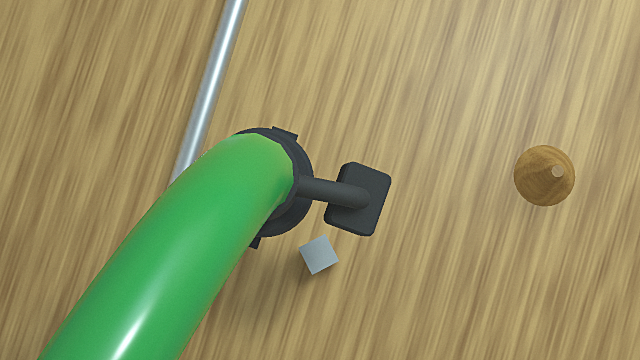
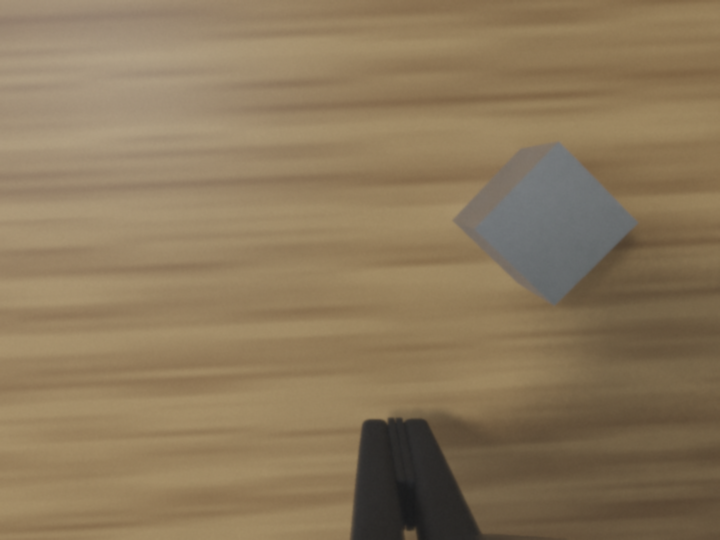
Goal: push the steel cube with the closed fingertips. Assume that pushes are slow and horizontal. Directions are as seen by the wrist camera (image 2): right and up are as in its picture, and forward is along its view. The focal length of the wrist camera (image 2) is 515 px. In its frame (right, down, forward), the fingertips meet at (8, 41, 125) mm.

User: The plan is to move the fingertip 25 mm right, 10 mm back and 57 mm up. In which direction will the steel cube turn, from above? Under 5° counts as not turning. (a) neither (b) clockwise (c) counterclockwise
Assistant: b

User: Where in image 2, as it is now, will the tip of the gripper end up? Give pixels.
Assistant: (509, 195)

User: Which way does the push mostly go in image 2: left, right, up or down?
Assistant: up

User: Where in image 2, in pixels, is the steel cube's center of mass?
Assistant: (535, 221)

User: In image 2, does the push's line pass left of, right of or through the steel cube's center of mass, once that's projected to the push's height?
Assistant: Left of it
